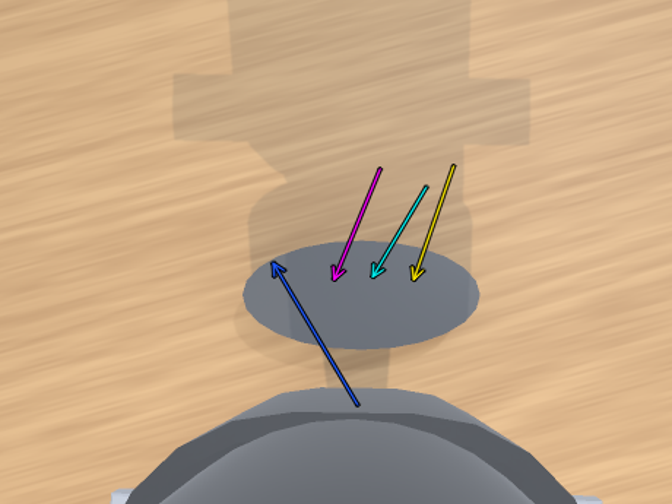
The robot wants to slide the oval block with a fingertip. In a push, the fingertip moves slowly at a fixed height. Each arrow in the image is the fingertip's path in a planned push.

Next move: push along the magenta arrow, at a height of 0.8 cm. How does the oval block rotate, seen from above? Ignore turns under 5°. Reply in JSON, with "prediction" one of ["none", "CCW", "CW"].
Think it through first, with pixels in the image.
The push goes from (380, 168) to (334, 279).
In the image, it goes mostly down.
The center of mass is at (361, 297).
The push's line passes left of the center of mass.
Pushing down, left of the center of mass, turns it counterclockwise.
Answer: {"prediction": "CCW"}
